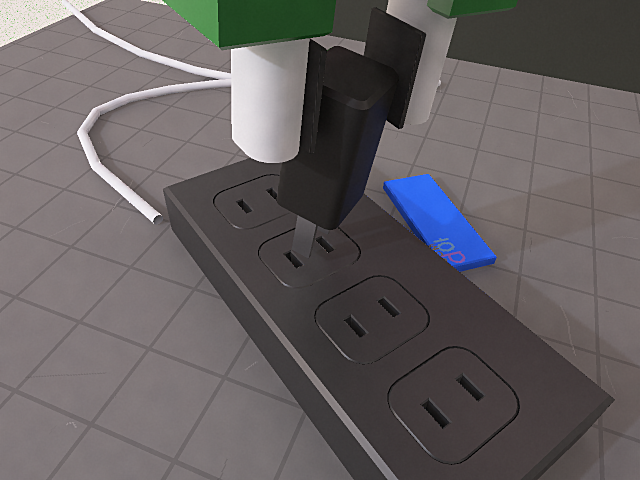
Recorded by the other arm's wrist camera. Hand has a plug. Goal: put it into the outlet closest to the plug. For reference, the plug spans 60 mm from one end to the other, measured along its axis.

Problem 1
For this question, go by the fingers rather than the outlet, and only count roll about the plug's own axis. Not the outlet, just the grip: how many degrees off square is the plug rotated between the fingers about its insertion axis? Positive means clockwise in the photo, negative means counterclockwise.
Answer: -27°
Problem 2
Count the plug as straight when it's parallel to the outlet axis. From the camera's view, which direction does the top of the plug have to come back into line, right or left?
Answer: Left
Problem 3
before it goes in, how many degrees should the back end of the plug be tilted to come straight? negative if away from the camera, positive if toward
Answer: -4°
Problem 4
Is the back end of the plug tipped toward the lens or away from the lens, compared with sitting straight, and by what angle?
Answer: Toward the lens, 4°
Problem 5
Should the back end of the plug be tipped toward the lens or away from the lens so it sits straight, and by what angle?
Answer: Away from the lens, 4°
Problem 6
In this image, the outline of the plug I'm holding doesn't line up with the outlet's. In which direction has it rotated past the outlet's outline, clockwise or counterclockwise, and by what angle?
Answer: Counterclockwise, 26°.
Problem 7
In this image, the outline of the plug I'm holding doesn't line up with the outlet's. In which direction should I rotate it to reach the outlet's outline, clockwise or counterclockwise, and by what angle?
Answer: Clockwise, 26°.
